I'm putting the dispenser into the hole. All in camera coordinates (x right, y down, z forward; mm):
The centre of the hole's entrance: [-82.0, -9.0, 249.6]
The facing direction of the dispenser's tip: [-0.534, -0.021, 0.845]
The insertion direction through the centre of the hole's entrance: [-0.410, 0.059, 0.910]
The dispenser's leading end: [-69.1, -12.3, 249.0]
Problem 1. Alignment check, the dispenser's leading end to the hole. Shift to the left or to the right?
Left
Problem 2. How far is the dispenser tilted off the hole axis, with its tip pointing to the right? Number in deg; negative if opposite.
-8
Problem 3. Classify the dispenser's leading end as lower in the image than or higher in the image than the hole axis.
Higher
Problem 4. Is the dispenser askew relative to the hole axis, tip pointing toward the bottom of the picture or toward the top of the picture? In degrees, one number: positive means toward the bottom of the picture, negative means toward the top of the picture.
-4
